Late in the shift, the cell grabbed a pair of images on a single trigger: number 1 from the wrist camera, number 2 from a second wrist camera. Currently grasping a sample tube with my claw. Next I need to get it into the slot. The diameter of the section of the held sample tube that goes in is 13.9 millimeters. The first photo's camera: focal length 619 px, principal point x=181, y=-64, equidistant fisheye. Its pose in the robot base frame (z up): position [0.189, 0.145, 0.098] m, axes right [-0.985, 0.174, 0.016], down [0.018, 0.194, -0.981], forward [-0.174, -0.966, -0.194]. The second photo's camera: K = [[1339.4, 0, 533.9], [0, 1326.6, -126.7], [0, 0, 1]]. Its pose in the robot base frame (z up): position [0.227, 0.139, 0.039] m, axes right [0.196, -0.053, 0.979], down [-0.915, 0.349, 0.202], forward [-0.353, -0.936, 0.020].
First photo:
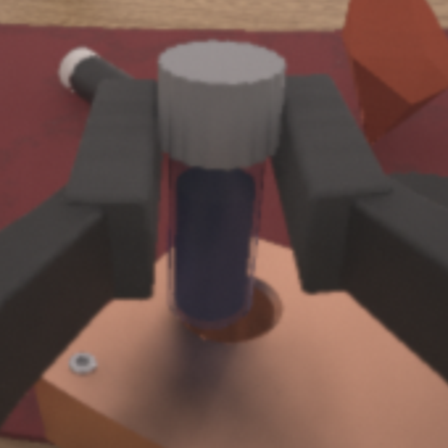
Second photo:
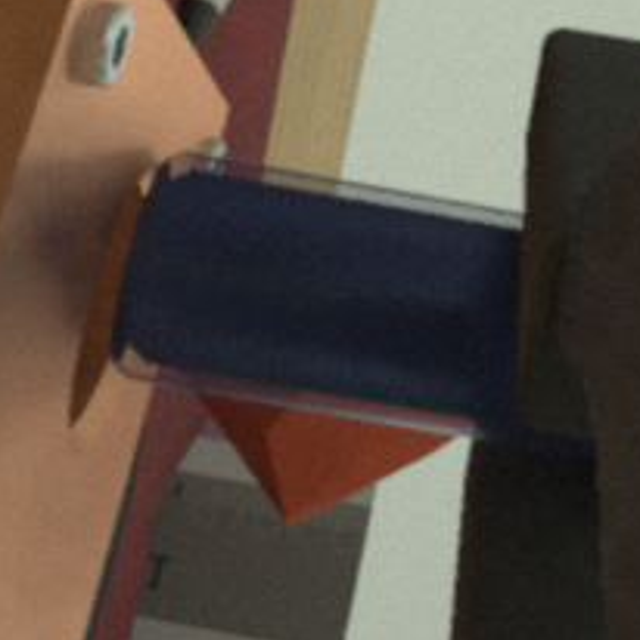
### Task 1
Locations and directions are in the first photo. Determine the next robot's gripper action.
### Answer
Tilt the sample tube's back end 3° nearer to the camera, pivoting on its tip. Shift the sample tube 3.4 mm to the right and 0.5 mm further from the camera. Then push it straight in.
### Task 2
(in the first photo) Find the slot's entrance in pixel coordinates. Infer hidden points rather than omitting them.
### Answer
x=229, y=305
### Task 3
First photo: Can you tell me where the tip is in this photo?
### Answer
x=208, y=303
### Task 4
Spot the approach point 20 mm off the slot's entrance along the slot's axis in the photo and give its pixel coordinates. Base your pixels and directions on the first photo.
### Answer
x=237, y=214
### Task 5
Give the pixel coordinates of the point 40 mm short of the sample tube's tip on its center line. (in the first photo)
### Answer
x=220, y=86
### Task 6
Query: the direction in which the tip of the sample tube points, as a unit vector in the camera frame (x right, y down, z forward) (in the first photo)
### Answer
[-0.02, 0.99, 0.14]
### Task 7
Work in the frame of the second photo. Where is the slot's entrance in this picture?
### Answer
x=122, y=305
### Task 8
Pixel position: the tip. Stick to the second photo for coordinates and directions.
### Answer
x=142, y=259
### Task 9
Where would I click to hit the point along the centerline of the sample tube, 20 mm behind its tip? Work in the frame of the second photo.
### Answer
x=459, y=315
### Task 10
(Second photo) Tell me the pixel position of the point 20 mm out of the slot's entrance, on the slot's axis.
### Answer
x=436, y=367
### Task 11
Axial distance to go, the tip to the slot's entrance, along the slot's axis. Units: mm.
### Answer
0.8 mm
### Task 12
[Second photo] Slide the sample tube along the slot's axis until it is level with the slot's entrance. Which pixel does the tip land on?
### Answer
x=129, y=256
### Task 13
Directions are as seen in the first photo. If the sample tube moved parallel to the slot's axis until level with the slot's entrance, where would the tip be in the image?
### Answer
x=208, y=306
